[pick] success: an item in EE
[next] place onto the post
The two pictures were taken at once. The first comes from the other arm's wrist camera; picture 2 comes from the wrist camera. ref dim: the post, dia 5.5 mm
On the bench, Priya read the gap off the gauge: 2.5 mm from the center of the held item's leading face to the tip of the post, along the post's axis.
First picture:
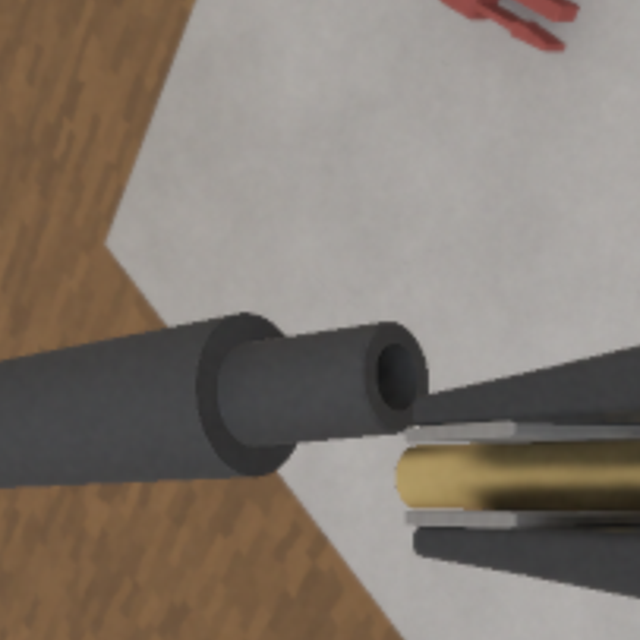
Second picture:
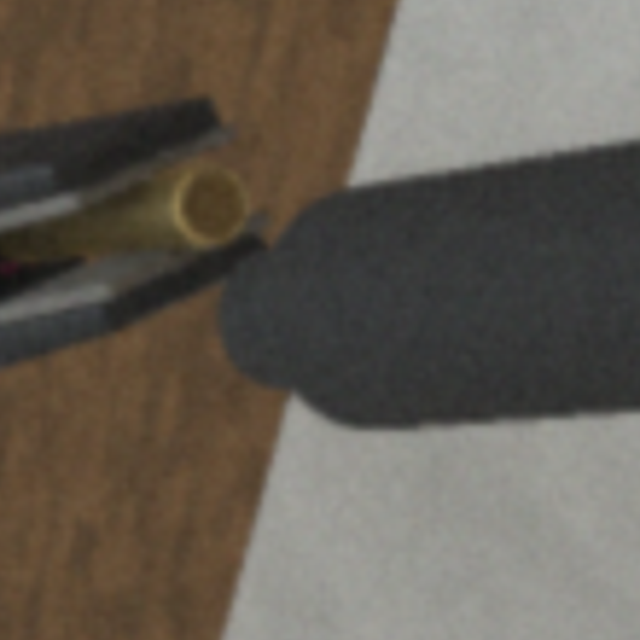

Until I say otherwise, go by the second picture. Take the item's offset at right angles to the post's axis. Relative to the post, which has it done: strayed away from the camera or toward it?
away

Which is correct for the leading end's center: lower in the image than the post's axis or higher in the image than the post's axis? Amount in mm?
8.1 mm lower

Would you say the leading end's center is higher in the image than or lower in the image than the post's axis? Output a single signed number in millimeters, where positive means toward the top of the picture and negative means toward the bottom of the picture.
-8.1

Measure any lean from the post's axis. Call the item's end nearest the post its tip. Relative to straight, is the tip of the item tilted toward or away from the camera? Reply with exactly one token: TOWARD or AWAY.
AWAY

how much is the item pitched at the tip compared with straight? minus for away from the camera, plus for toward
-3°

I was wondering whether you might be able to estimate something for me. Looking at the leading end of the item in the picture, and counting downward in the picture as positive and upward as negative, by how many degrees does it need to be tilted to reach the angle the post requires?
-2°

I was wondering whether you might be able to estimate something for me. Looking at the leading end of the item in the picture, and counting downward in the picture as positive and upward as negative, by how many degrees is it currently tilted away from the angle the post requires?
+2°
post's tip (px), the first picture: (412, 477)
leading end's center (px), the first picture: (397, 377)
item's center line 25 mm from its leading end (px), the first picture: (186, 402)
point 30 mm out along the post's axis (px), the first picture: (167, 479)
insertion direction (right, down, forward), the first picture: [0.61, 0.00, -0.79]
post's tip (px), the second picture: (212, 205)
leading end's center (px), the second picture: (284, 318)
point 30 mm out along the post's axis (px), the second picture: (400, 183)
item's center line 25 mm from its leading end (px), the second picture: (427, 301)
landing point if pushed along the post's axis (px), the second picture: (270, 318)
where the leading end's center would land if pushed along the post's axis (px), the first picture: (420, 375)
